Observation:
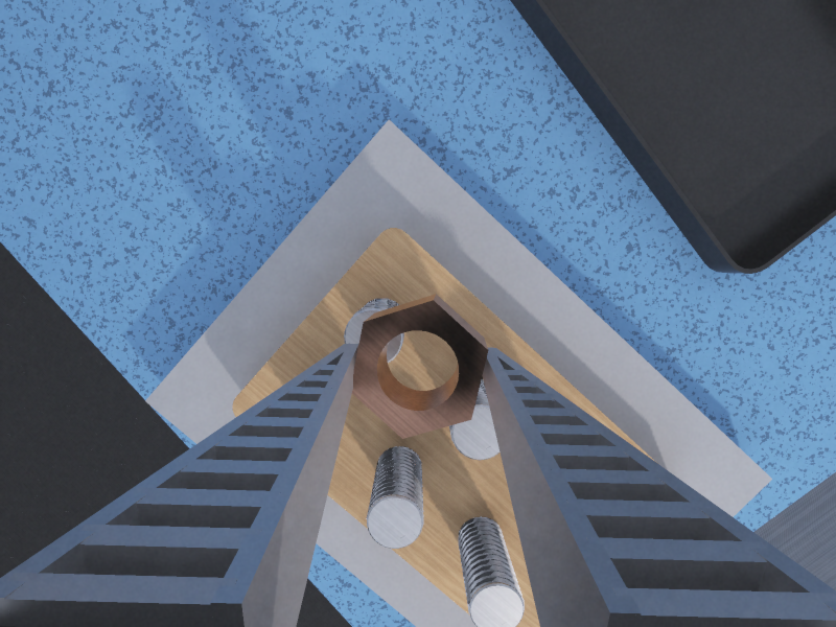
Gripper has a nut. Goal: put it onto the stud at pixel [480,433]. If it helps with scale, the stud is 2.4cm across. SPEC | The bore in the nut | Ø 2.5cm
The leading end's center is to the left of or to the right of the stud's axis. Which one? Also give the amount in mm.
left, 13.1 mm

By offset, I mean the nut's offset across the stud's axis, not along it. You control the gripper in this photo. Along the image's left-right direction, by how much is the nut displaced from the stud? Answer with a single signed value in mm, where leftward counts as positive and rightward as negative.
+13.1 mm

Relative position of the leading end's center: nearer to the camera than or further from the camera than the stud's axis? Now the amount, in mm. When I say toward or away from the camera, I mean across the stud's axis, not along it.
nearer, 40.5 mm

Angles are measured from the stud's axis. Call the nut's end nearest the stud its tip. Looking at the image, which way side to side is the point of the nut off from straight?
Right

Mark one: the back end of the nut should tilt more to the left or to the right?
right

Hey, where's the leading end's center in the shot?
[422, 355]

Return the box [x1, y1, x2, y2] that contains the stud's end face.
[453, 406, 507, 459]

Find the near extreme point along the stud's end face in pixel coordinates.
[473, 407]

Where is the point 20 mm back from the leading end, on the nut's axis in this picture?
[417, 370]

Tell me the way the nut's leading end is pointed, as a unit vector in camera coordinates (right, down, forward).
[0.08, -0.14, 0.99]

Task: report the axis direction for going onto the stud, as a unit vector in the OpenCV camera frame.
[0.00, -0.11, 0.99]

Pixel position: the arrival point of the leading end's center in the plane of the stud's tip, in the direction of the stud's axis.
[421, 345]
